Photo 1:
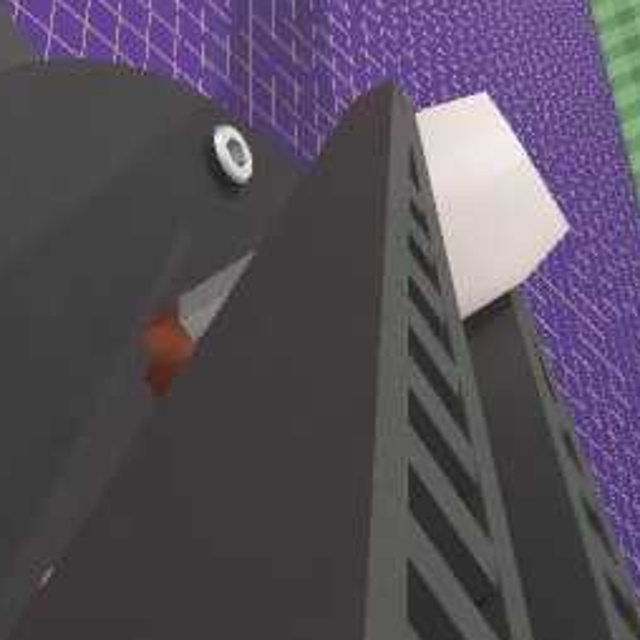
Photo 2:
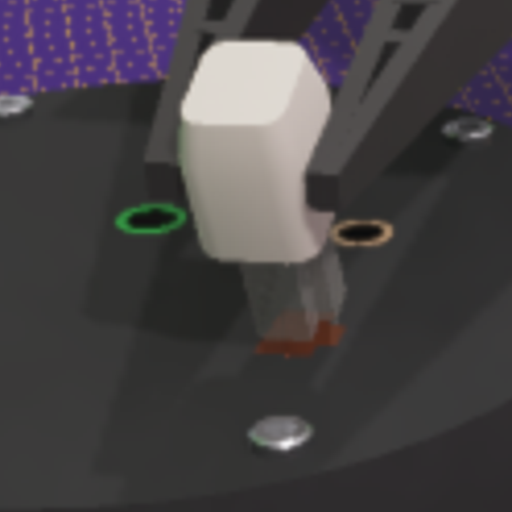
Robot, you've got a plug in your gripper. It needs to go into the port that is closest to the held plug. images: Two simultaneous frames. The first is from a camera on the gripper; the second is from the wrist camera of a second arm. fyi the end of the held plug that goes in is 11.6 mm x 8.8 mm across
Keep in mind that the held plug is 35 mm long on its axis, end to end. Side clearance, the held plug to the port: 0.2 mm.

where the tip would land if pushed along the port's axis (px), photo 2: (299, 330)
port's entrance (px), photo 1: (183, 366)
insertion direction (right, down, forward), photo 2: [0.06, 0.94, 0.32]
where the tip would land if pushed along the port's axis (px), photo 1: (180, 369)
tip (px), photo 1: (208, 357)
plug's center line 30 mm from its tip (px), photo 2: (251, 115)
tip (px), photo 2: (297, 305)
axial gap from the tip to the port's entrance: 3 mm
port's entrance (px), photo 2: (296, 332)
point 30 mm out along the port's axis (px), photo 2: (280, 95)
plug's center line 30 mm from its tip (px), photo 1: (483, 185)
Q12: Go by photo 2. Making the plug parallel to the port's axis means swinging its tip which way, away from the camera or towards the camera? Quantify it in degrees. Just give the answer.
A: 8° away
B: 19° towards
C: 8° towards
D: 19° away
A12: B
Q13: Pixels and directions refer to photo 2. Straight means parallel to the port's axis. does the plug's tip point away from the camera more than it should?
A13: yes
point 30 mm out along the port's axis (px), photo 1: (458, 245)
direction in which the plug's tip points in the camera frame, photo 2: [0.17, 0.78, 0.61]
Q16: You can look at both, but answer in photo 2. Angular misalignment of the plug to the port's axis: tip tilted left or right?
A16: right
